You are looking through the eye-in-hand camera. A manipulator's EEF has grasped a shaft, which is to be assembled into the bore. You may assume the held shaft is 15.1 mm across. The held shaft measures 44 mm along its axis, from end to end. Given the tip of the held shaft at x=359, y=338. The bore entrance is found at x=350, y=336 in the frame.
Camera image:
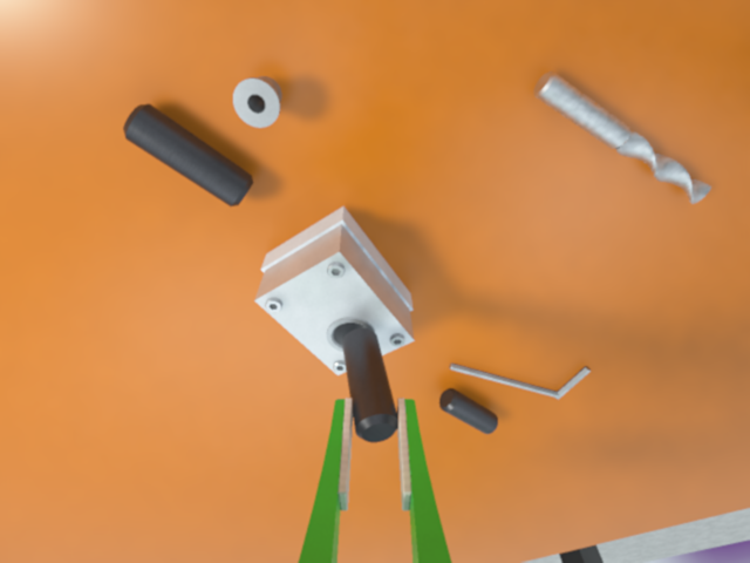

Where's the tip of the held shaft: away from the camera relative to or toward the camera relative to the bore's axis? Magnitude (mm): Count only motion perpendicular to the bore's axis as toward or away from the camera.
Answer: 2.1 mm toward

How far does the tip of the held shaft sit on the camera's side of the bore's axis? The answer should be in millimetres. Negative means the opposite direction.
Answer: 2.1

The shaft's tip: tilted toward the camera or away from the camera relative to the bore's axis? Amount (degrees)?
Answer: 1° away

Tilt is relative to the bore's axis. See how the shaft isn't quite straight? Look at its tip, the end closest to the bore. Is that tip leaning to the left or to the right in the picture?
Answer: Left

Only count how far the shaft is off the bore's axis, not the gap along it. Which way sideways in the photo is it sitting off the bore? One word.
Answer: right

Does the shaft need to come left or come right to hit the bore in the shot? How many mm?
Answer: Left, 3.6 mm
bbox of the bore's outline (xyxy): [332, 323, 368, 348]
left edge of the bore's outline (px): x=332, y=336
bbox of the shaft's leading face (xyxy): [346, 328, 372, 347]
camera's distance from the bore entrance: 16.6 cm
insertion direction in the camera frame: [-0.03, -0.61, 0.79]
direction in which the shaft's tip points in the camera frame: [-0.18, -0.59, 0.78]
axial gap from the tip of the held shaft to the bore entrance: 2.8 mm
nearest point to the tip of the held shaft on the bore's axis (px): x=350, y=341
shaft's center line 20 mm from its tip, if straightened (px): x=359, y=376
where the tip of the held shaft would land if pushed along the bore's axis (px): x=359, y=333
